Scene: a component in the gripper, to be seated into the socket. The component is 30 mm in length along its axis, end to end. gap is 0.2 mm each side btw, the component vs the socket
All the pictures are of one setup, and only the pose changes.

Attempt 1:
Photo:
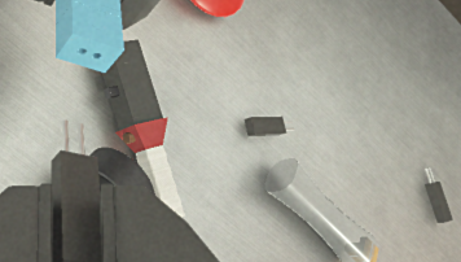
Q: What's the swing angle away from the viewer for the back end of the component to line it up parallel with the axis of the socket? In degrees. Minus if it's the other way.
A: -1

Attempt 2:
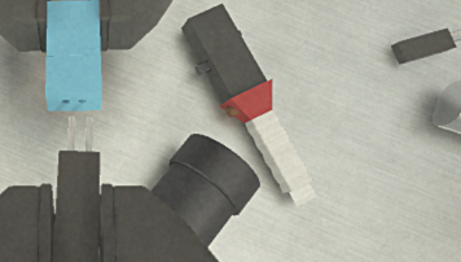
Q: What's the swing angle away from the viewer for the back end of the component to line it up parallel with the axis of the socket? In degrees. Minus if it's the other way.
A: 0

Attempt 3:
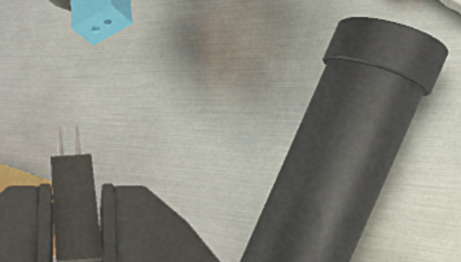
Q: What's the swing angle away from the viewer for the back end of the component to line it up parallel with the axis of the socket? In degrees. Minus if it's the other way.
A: 4

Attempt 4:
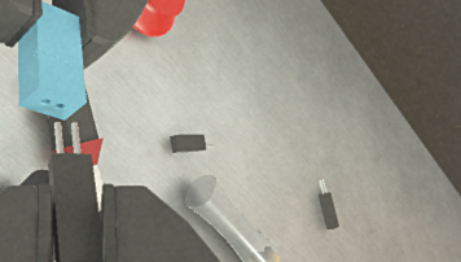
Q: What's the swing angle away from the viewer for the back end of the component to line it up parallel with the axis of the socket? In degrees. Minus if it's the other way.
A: 2

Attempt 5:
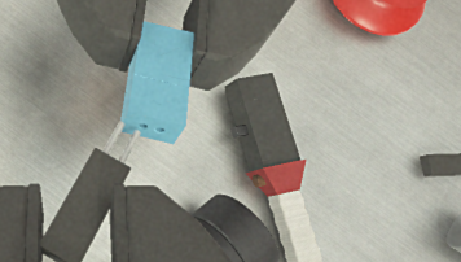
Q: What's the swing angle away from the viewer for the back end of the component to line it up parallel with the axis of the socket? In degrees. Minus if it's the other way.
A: -4
